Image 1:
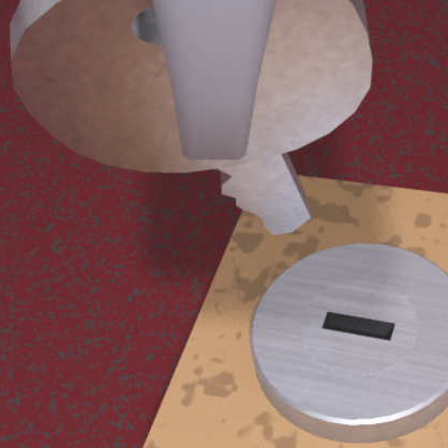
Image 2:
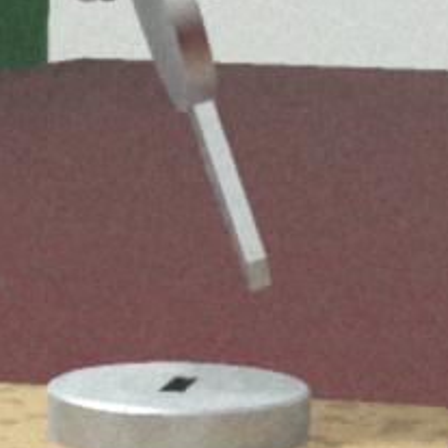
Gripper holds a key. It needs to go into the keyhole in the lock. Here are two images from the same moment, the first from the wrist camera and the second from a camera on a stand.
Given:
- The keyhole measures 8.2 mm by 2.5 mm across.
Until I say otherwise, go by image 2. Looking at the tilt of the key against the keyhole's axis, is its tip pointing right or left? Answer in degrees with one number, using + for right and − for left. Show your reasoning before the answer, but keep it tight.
Tip at (260, 287)
20 mm back along its center line: (197, 101)
If it were straight, that would be at (263, 91)
The difference has a component of 66.2 px left
At about 9.83 px/mm, that's 66.2 / 9.83 = 6.7 mm
Its top leans asin(6.7 / 20) = 20° that way, so its tip points right
Answer: +20

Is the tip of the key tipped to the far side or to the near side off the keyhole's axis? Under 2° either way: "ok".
Near side

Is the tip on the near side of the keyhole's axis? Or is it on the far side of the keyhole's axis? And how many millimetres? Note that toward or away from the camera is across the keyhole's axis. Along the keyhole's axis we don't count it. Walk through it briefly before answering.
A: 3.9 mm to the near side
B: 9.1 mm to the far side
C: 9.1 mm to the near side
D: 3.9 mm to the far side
Image 2: tip at (260, 287), keyhole at (178, 384)
Image 1: tip at (282, 225), keyhole at (358, 326)
Let g be the gap along the axis, d the offset away from image 2's camera, and s the offset to the right in image 2
s ≈ 8.1 mm
In image 2 it looks 10.0 mm out along the axis: 0.98 g + 0.18 d = 10.0
In image 1 it looks -8.1 mm across the axis (right is positive): -0.99 d + 0.11 s = -8.1
Solving: g = 8.5 mm, d = 9.1 mm
Answer: B

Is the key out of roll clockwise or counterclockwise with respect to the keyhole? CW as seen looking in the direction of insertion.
Counterclockwise
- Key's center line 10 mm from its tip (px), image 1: (262, 190)
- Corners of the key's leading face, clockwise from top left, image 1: (271, 219), (291, 215), (292, 231), (273, 235)
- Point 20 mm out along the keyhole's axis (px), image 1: (352, 209)
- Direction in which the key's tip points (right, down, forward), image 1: [0.29, 0.19, 0.94]
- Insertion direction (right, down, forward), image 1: [0.18, 0.51, 0.84]
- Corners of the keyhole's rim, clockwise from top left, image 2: (157, 391), (174, 377), (199, 378), (183, 393)
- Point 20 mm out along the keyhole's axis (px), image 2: (181, 183)
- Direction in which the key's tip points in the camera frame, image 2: [0.32, 0.95, -0.01]
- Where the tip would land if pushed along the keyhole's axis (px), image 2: (259, 370)
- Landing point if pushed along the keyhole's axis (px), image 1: (289, 271)
